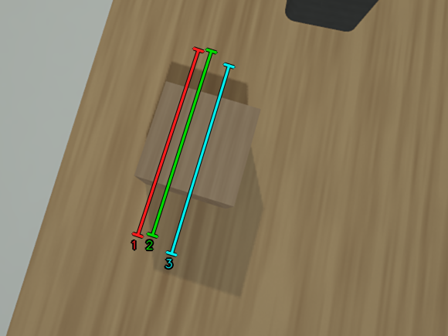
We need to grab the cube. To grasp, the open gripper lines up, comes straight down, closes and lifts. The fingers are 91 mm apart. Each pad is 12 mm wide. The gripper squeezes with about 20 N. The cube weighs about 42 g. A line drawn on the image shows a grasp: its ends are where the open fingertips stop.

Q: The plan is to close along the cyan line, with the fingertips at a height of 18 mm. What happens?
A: It's held firmly, and lifts cleanly.
